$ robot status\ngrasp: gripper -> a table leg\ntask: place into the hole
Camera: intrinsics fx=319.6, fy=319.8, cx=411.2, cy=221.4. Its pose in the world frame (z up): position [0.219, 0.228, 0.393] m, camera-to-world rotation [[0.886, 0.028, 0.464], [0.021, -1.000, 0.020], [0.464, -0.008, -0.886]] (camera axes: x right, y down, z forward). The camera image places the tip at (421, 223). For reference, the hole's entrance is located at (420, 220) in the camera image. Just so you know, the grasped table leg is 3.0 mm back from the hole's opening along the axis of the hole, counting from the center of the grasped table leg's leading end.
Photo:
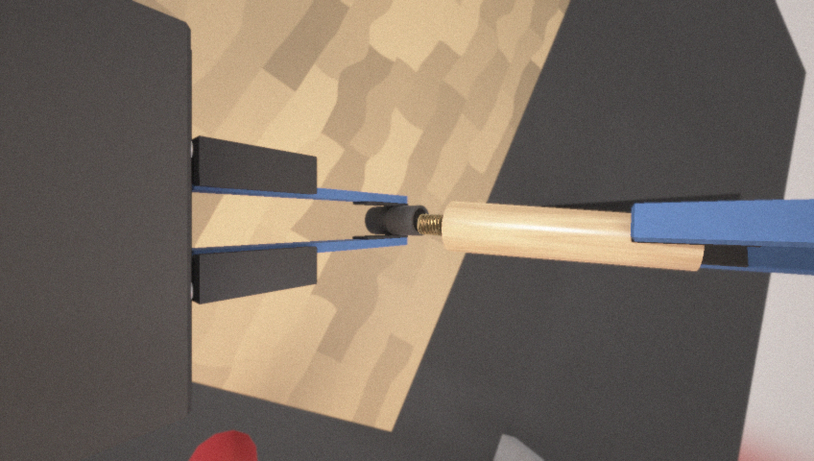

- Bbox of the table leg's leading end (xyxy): [416, 213, 426, 234]
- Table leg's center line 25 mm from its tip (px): (472, 227)
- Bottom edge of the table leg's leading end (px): (421, 234)
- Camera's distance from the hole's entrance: 15.4 cm
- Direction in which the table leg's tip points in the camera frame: [-0.86, -0.06, 0.51]
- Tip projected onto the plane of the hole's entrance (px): (416, 223)
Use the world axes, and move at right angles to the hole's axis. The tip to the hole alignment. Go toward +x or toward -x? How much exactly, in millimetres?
3 mm +x
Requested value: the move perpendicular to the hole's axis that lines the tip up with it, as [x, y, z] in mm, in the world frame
[2.9, 1.7, -1.3]
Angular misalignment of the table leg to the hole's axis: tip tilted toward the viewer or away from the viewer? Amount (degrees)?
8.1° toward
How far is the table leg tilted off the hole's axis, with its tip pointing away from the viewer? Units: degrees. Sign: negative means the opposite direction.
-8.1
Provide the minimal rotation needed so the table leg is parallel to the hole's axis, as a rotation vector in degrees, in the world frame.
[-3, -8, 1]
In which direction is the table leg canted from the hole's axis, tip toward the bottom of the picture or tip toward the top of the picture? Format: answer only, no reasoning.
Up
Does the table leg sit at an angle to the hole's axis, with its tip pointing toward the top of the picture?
Yes
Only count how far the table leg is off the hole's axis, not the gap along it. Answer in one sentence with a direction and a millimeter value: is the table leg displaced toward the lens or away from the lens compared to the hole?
It is displaced 3 mm toward the lens.
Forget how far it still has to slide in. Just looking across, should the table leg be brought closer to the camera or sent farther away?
farther away
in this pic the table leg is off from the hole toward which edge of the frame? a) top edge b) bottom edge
b
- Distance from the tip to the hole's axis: 4 mm
